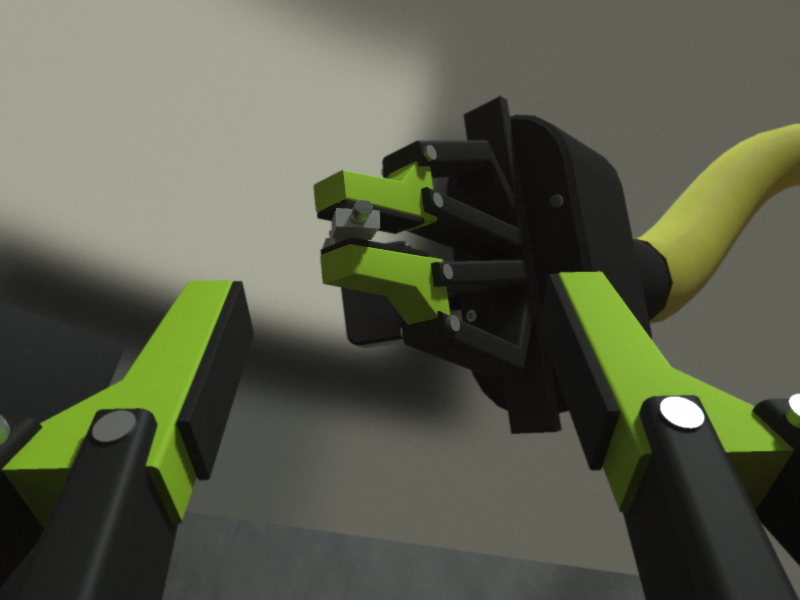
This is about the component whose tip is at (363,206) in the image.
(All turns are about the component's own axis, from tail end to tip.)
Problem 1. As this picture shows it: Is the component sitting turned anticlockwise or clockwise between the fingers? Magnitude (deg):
clockwise, 5.3 degrees
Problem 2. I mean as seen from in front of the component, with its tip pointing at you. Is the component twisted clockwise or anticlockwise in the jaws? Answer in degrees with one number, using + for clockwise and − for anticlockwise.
5.3
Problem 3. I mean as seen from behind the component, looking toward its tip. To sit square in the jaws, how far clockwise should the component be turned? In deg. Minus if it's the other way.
5.3
